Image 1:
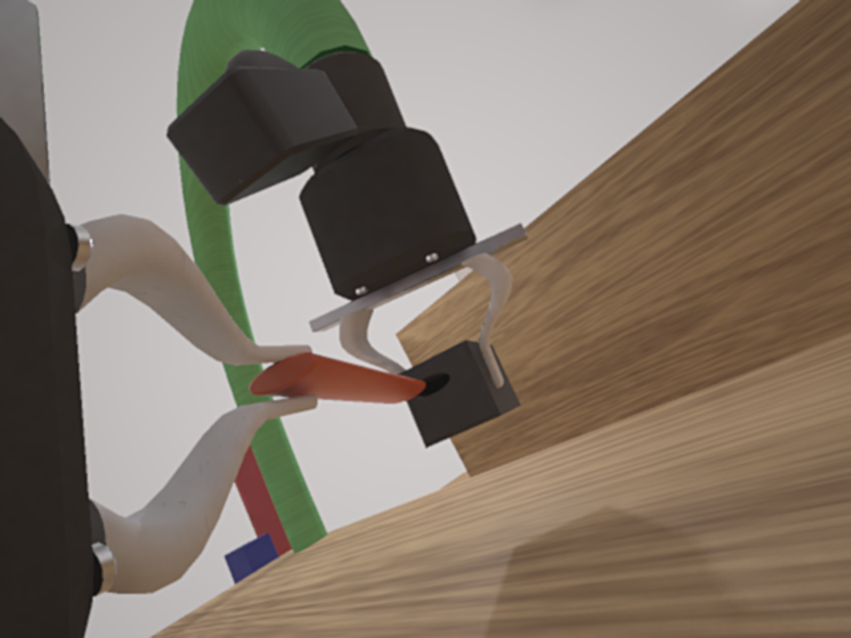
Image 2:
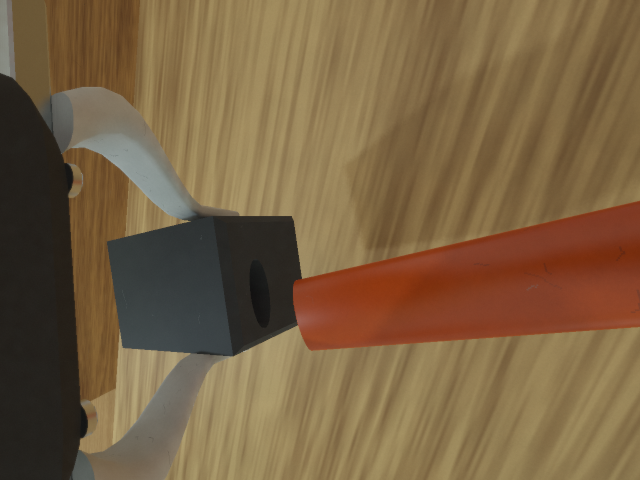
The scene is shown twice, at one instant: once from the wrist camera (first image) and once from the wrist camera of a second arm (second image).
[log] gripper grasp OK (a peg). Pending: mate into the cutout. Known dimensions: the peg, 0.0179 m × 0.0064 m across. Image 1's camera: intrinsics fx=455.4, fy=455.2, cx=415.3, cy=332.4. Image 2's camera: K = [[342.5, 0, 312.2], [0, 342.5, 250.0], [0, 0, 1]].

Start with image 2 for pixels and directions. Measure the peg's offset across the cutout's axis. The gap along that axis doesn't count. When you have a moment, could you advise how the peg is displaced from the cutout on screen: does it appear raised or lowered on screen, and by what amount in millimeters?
Lowered, 6 mm
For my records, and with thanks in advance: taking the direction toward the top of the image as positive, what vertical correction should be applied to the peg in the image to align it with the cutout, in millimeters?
+6 mm
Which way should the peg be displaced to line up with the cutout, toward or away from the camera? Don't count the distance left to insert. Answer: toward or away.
toward
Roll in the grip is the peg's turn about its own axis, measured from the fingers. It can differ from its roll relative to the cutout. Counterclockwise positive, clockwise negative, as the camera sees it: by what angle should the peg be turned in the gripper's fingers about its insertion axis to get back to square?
-17.5°
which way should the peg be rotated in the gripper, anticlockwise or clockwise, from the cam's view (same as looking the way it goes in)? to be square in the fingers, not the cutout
clockwise
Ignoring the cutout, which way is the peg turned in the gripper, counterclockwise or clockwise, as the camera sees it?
It's turned counterclockwise in the gripper.
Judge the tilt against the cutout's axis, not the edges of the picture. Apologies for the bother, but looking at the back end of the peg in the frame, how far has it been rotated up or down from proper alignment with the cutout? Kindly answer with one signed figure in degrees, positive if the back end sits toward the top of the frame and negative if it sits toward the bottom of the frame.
+6.2°
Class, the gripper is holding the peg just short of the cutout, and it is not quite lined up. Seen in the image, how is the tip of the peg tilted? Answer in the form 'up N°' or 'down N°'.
down 6.2°
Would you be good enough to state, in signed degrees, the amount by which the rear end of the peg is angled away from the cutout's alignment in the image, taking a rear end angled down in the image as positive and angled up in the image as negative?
-6.2°
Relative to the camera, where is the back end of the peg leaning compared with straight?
Toward the camera
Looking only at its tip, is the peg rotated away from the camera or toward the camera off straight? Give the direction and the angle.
Away from the camera, 4.5°
